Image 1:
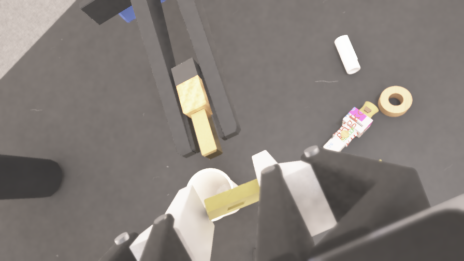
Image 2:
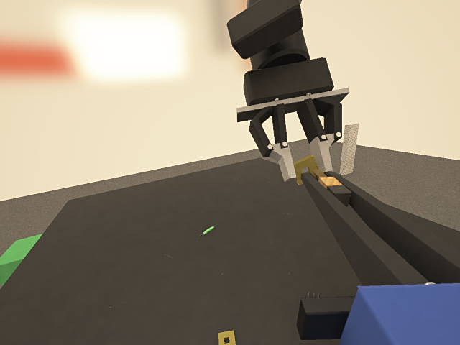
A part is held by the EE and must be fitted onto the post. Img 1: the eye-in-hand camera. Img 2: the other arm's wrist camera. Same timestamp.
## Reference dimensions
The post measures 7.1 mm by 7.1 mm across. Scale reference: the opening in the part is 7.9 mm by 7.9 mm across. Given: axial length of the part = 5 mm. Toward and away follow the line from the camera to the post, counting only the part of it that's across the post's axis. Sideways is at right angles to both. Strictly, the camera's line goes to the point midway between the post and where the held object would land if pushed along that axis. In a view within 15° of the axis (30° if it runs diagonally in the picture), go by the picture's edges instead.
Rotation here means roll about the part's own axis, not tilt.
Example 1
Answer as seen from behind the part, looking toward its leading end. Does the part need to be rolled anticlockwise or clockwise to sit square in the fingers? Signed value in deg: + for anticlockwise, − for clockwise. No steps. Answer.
17
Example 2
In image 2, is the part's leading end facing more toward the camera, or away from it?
toward
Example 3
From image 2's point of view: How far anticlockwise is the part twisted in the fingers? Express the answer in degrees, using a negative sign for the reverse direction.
17
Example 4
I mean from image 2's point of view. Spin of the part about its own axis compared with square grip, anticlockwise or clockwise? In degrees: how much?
anticlockwise, 17°
